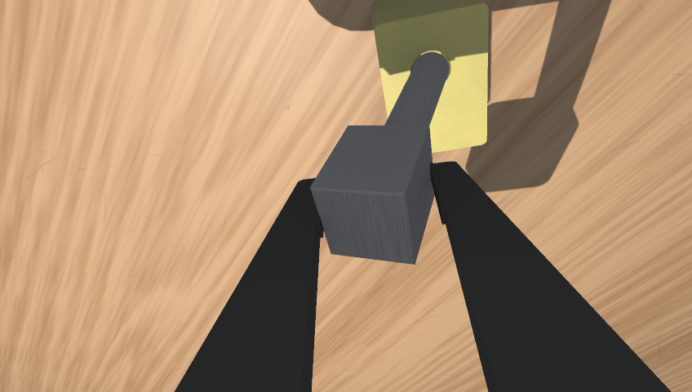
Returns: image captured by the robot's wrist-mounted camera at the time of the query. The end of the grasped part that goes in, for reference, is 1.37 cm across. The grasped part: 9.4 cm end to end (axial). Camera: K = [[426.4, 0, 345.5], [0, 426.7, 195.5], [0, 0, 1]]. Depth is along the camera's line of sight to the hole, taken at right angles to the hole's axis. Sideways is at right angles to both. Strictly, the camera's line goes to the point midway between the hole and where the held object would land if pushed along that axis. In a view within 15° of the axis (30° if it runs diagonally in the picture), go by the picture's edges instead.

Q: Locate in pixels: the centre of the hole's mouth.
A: [430, 70]

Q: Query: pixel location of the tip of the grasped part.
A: [432, 67]

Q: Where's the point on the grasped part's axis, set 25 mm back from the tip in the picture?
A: [419, 96]

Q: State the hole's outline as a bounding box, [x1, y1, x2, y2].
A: [410, 50, 450, 89]

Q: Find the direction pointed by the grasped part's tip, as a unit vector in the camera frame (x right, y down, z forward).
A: [0.32, -0.64, 0.70]

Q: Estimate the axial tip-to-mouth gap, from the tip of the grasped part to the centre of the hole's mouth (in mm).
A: 4.6

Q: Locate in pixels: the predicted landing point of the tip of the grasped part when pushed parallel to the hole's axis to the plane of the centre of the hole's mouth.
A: [430, 63]

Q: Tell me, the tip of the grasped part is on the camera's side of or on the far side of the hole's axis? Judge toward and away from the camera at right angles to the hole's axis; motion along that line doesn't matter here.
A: camera's side

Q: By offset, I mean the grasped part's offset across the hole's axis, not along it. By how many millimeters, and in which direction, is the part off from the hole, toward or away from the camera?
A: 3.1 mm toward the camera

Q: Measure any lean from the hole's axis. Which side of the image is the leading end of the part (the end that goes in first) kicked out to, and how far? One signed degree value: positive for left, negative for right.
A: -18°

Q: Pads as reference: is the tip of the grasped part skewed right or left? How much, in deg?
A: 19 degrees right

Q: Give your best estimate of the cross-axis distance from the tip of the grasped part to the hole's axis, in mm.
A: 3.2
